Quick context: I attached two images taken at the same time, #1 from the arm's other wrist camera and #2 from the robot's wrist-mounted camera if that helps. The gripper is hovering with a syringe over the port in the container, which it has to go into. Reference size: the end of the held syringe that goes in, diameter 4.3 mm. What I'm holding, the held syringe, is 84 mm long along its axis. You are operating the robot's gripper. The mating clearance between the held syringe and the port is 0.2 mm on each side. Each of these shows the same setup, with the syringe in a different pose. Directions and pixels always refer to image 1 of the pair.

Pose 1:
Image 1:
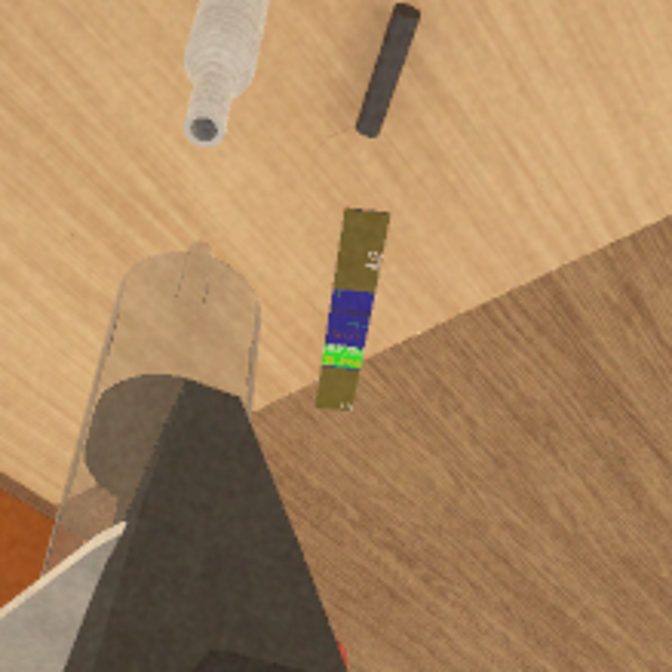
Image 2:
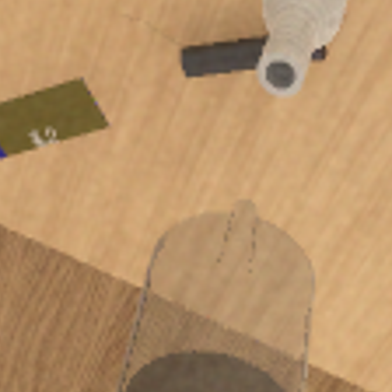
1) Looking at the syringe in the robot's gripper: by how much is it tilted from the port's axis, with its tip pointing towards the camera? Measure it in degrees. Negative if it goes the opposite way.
-4.7
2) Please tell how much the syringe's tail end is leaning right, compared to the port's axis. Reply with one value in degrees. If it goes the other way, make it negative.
1.1
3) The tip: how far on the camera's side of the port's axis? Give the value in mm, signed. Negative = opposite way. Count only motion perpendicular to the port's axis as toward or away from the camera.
-0.7
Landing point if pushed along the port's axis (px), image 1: (223, 138)

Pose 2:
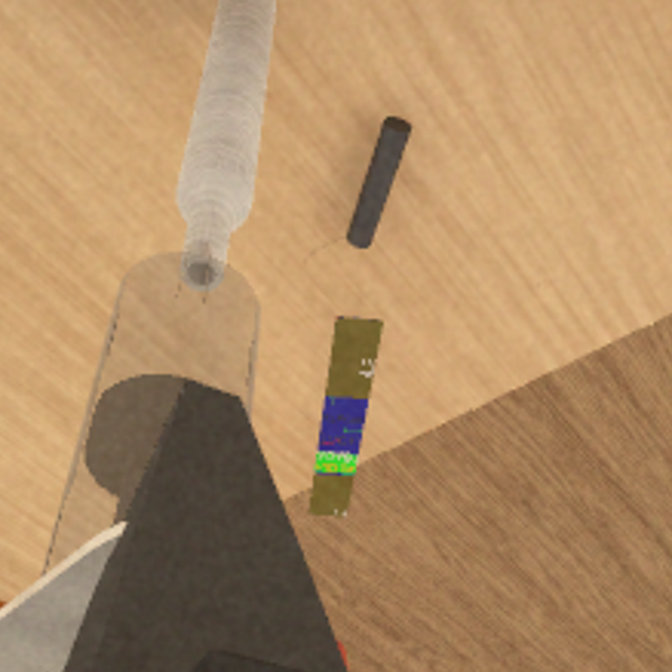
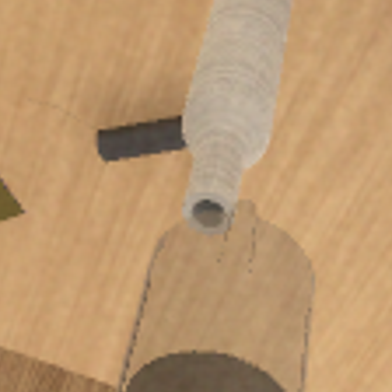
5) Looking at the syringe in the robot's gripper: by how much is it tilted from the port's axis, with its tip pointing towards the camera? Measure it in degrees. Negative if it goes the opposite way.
0.0
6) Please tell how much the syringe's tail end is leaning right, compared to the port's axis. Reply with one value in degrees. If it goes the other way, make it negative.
0.0
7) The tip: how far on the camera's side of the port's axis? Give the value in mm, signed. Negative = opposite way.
5.8
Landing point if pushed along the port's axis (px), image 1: (201, 243)

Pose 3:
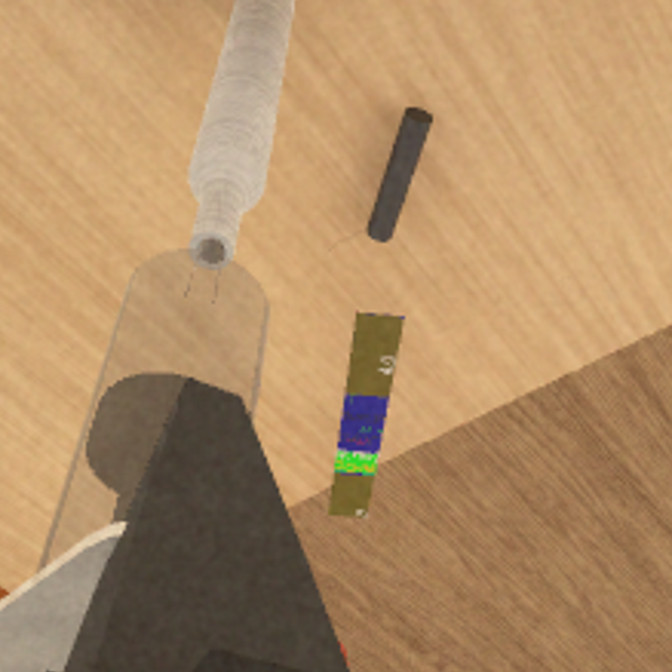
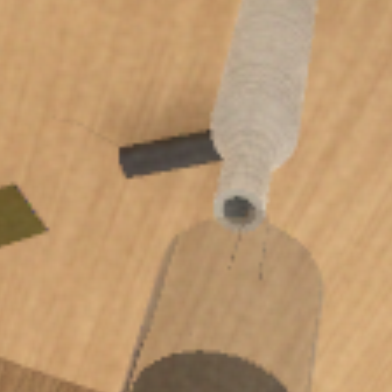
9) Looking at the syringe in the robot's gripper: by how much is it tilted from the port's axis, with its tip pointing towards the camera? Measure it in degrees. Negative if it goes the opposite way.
1.5
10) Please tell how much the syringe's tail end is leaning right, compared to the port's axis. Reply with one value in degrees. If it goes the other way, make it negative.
-0.3
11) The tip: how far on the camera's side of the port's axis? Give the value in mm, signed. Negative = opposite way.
2.8
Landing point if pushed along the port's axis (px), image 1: (214, 236)

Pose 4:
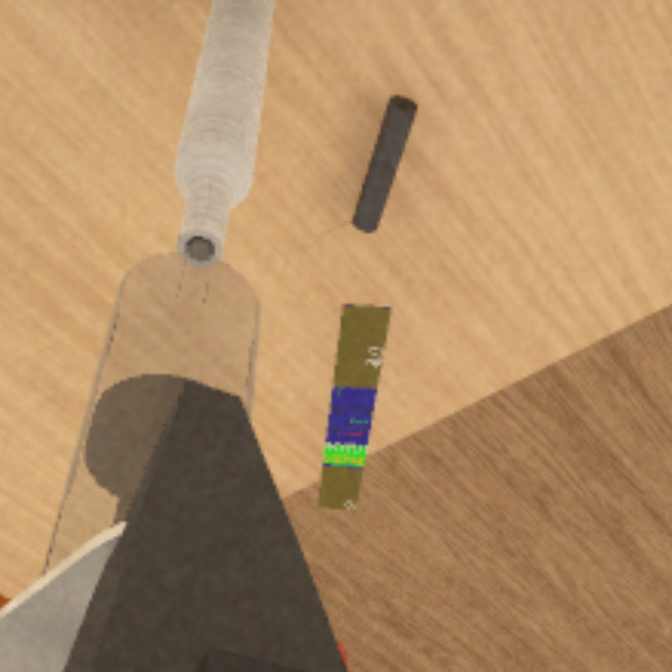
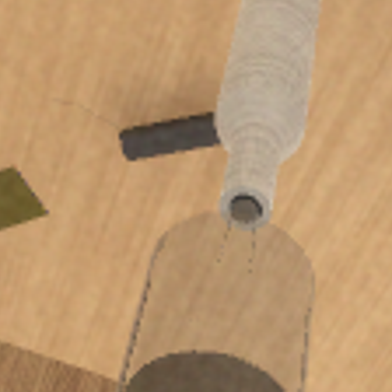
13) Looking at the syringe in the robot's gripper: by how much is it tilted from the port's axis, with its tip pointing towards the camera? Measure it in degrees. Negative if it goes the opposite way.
0.0
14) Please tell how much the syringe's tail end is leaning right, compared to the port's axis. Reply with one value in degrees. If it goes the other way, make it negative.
0.0
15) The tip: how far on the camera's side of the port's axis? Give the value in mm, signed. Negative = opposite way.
0.0
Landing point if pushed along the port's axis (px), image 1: (200, 249)

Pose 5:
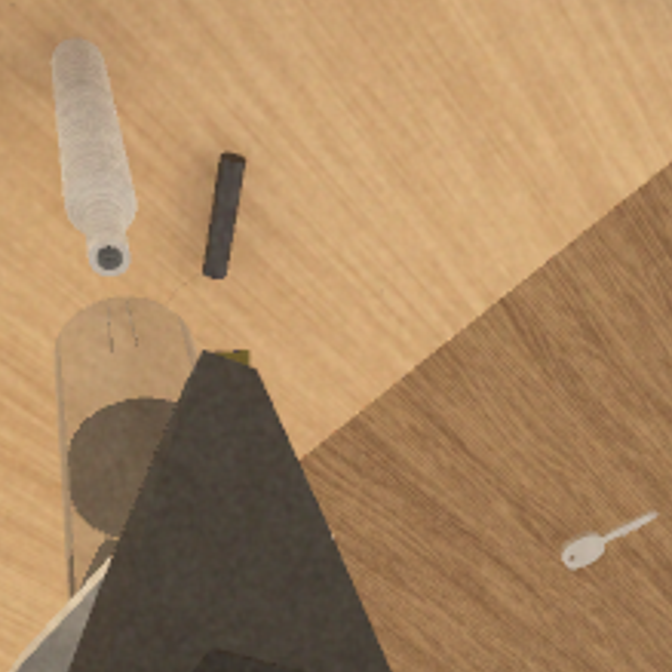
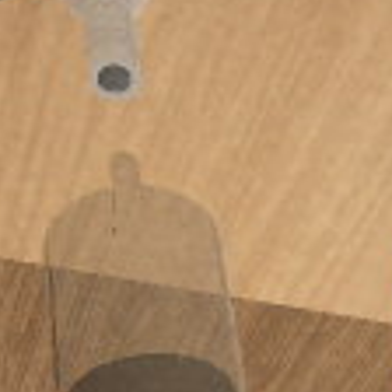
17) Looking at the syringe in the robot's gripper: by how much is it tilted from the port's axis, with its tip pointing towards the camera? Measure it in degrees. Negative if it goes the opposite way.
0.0
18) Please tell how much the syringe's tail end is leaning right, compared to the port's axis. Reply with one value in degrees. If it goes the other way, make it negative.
0.0
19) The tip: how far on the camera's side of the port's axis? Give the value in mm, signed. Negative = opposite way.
-0.1
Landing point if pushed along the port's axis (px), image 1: (109, 259)

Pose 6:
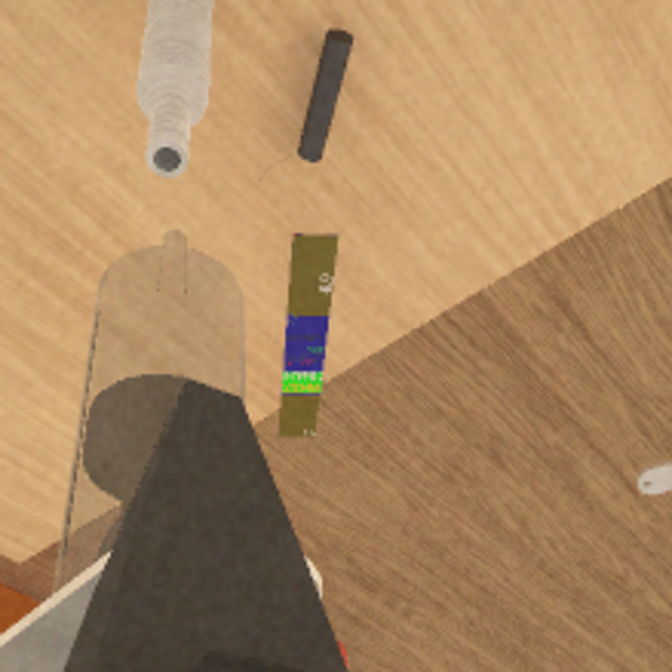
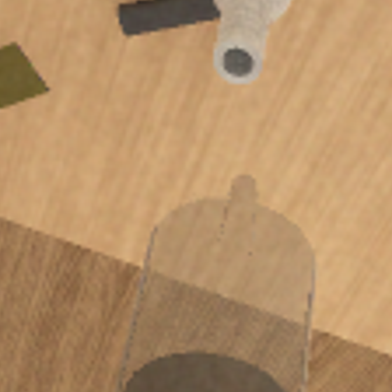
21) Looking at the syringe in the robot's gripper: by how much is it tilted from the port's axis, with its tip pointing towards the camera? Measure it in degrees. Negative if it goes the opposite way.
0.4
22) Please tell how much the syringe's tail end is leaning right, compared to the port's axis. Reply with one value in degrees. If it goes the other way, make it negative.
0.2
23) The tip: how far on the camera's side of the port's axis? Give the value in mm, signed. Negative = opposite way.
2.9
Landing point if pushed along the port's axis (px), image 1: (182, 146)
